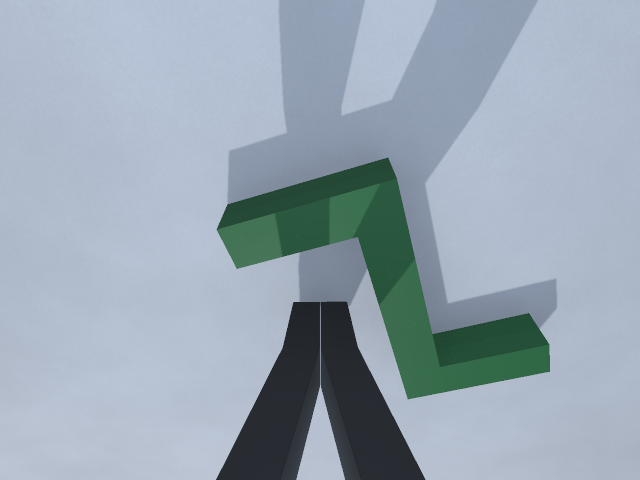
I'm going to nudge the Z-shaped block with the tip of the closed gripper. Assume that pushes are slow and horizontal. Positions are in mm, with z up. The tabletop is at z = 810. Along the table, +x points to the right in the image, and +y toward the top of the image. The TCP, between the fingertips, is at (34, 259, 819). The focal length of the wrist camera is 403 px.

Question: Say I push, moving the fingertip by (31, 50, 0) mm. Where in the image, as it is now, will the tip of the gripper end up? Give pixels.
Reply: (429, 190)

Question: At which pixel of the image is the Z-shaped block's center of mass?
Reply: (399, 293)

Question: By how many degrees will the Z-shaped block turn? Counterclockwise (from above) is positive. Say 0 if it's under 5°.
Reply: -28

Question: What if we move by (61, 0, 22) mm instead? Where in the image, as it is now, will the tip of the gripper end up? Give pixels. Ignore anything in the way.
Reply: (520, 371)

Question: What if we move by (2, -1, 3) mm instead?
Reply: (326, 329)

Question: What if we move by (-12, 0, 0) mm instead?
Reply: (284, 321)
